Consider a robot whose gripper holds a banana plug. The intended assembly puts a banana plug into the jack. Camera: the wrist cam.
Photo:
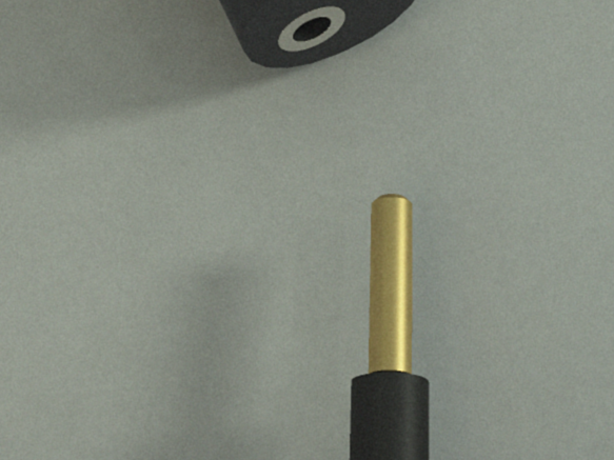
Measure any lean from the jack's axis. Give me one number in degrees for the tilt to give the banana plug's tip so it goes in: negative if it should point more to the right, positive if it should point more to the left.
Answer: +25.2°

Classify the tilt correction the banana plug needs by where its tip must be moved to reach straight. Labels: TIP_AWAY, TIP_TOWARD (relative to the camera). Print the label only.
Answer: TIP_TOWARD

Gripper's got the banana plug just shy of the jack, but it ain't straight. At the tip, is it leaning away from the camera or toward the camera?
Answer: Away
